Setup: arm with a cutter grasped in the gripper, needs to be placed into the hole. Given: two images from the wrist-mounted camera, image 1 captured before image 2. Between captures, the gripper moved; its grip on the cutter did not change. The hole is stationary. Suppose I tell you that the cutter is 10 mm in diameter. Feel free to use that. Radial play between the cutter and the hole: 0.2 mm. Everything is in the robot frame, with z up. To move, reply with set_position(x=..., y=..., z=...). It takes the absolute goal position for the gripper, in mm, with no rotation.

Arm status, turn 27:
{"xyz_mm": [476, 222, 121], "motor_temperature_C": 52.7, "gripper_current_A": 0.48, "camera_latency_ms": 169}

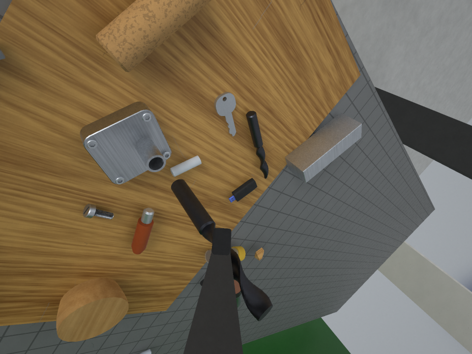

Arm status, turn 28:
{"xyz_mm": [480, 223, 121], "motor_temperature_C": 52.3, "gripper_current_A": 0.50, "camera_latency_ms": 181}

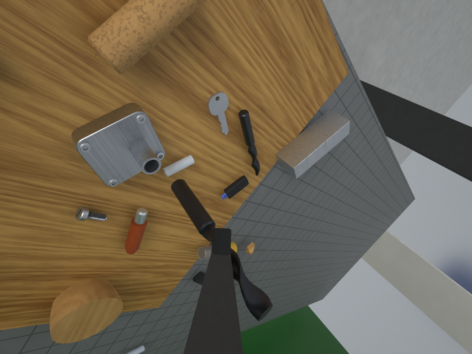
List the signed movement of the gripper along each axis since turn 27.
[4, 1, 0]
